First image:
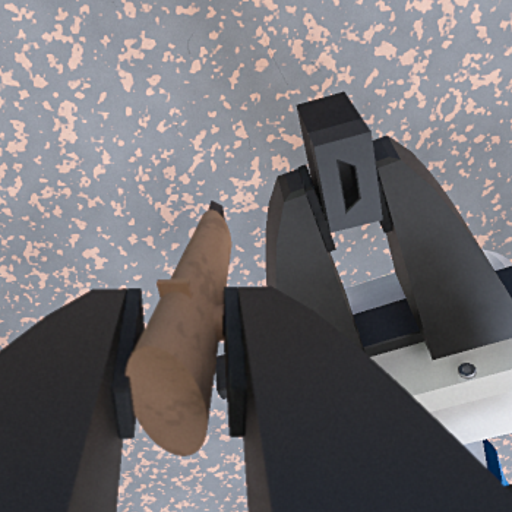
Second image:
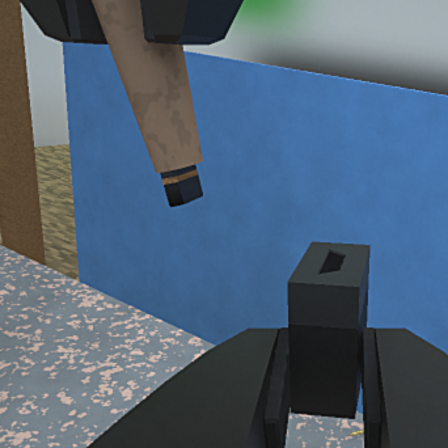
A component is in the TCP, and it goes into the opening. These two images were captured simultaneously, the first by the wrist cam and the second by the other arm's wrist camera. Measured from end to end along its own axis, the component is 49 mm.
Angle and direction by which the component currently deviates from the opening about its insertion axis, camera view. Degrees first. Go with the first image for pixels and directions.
7° clockwise
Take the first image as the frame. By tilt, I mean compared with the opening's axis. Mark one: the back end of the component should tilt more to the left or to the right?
right
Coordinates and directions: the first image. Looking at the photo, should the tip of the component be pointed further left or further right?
It should be pointed further left.
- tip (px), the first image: (220, 220)
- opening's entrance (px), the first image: (349, 185)
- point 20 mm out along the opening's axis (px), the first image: (373, 233)
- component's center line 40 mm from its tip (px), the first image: (180, 358)
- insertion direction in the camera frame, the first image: [-0.01, -0.57, 0.82]
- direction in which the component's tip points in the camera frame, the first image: [0.17, -0.58, 0.79]
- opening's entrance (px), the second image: (332, 261)
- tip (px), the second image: (189, 200)
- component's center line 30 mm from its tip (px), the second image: (143, 29)
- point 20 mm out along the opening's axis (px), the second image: (334, 149)
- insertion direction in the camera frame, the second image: [-0.02, 0.93, 0.37]
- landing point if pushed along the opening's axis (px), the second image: (193, 245)
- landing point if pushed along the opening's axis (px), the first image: (219, 200)
